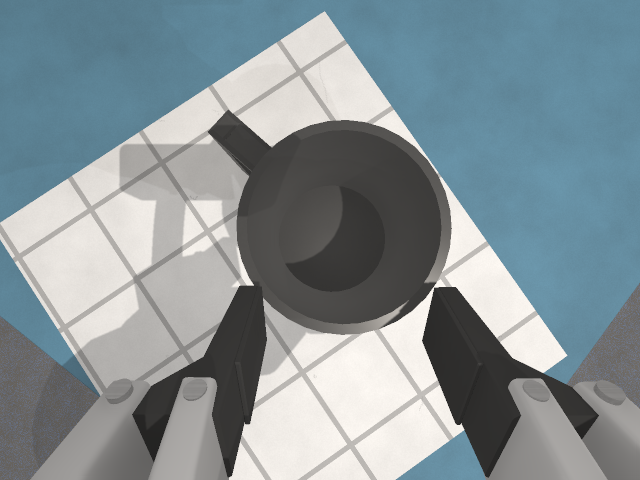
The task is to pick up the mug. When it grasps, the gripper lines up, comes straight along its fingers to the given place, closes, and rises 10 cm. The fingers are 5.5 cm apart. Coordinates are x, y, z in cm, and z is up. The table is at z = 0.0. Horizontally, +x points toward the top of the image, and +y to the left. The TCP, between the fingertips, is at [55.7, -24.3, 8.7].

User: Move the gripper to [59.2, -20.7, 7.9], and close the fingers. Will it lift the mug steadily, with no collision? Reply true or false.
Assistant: true

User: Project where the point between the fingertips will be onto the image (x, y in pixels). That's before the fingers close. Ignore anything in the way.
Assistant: [246, 215]

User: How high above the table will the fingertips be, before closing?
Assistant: 7.9 cm
